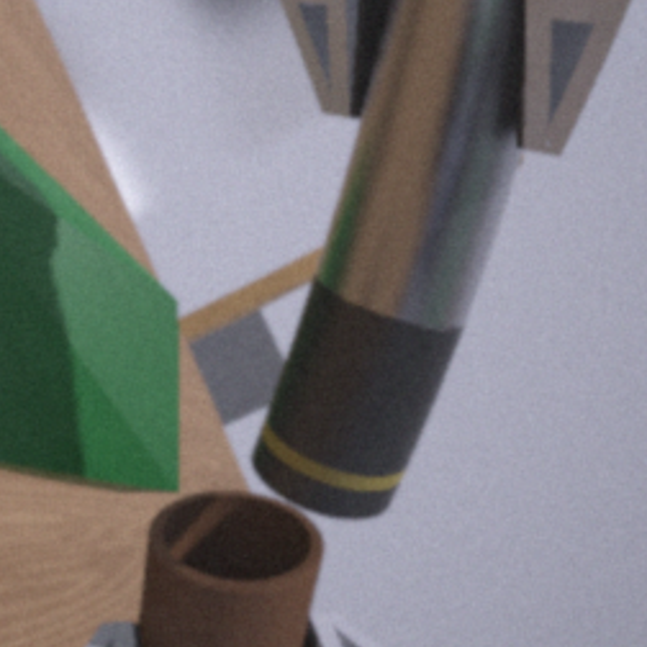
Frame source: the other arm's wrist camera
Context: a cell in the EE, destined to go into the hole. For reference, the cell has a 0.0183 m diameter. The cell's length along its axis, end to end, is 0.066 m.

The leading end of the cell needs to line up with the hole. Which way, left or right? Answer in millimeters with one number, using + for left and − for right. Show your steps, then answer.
Tip at (320, 479), hole at (237, 535)
Gap along the axis ≈ 10.4 mm
Pushed straight in, it lands at (307, 547)
Its miss has a component of 70.8 px right
Scale that way ≈ 7.84 px/mm
Offset = 70.8 / 7.84 = 9.0 mm
=> 9.0

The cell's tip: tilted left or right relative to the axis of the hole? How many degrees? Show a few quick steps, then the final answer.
Tip at (320, 479)
50 mm back along its center line: (459, 70)
If it were straight, that would be at (375, 55)
The difference has a component of 86.8 px right
At about 9.15 px/mm, that's 86.8 / 9.15 = 9.5 mm
Its rear end leans asin(9.5 / 50) = 11° that way, so its tip points left
=> left, 11°

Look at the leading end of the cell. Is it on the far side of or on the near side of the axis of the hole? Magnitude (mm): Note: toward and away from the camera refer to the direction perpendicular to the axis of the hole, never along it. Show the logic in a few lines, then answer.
Tip at (320, 479), hole at (237, 535)
Gap along the axis ≈ 10.4 mm
Pushed straight in, it lands at (307, 547)
Its miss has a component of 2.1 px to the near side
Scale that way ≈ 4.48 px/mm
Offset = 2.1 / 4.48 = 0.5 mm
=> near side, 0.5 mm
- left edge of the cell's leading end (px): (250, 457)
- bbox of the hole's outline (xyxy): [162, 495, 311, 581]
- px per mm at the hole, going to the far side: 4.5
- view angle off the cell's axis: 63°
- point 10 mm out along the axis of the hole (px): (247, 470)
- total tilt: 11°
